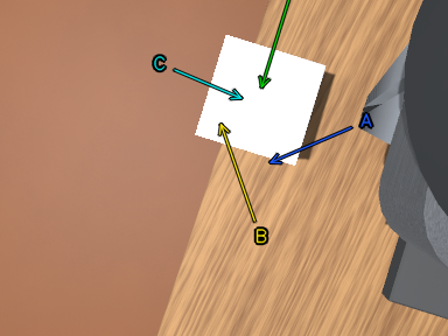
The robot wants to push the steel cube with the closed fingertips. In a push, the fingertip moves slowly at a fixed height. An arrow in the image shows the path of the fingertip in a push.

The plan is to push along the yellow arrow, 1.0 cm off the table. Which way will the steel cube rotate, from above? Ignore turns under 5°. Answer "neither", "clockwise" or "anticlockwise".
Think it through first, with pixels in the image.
The push goes from (254, 221) to (221, 124).
In the image, it goes mostly up.
The center of mass is at (258, 103).
The push's line passes left of the center of mass.
Pushing up, left of the center of mass, turns it clockwise.
Answer: clockwise
